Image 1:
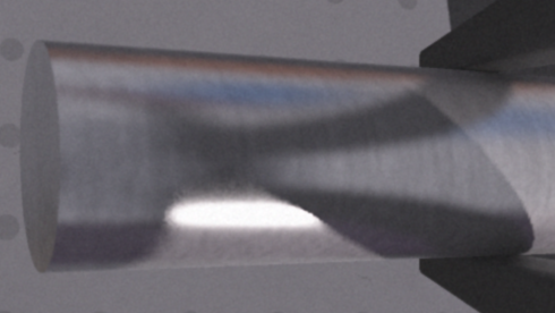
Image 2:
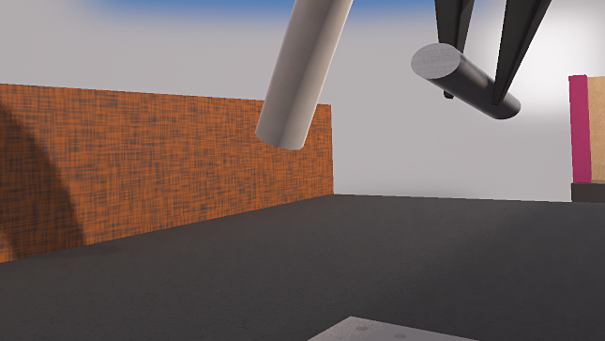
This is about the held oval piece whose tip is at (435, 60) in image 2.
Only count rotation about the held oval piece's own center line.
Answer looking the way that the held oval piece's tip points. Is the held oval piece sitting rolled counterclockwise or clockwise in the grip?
clockwise
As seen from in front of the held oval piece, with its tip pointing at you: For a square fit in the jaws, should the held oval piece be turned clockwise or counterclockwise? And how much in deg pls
clockwise, 12°
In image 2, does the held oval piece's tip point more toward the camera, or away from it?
toward
